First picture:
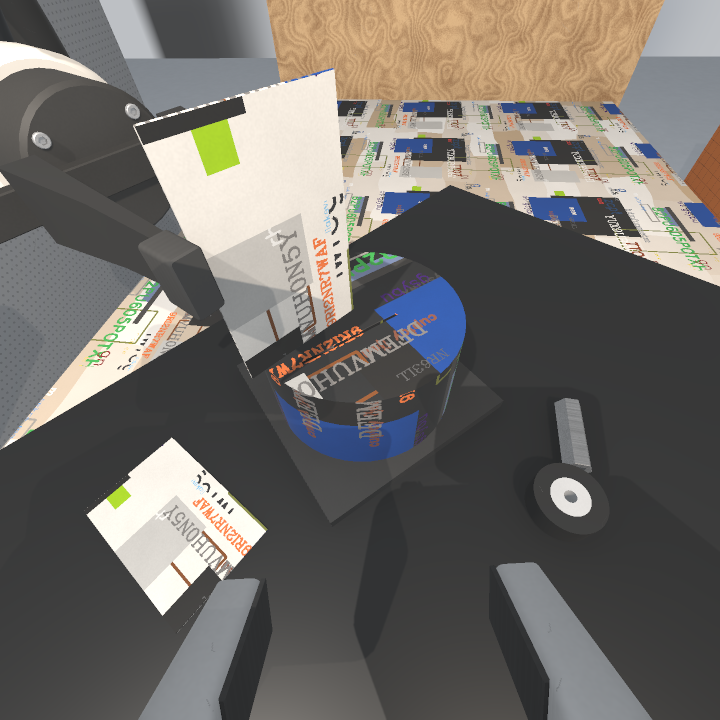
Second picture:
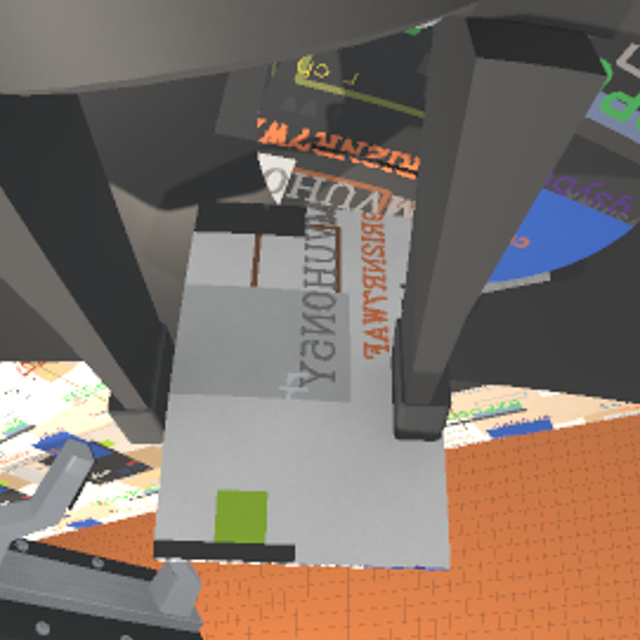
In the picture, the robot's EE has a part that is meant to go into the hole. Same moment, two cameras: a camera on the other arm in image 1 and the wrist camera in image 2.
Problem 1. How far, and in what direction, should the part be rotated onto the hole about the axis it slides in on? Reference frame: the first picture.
10 degrees clockwise

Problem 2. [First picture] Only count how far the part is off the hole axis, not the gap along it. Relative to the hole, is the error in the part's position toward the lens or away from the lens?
Toward the lens

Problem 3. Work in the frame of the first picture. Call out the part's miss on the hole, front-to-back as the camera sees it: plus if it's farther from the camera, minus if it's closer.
-14 mm

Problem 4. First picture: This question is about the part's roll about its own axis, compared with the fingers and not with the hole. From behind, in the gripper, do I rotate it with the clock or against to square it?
against

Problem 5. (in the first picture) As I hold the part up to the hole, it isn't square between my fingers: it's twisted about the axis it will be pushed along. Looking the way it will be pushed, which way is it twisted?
Clockwise

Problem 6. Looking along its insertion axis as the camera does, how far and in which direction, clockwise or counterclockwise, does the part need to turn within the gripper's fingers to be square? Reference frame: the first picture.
It needs to turn 8° counterclockwise in the fingers.

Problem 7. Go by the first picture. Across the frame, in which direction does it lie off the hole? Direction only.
left

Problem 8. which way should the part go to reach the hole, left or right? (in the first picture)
right
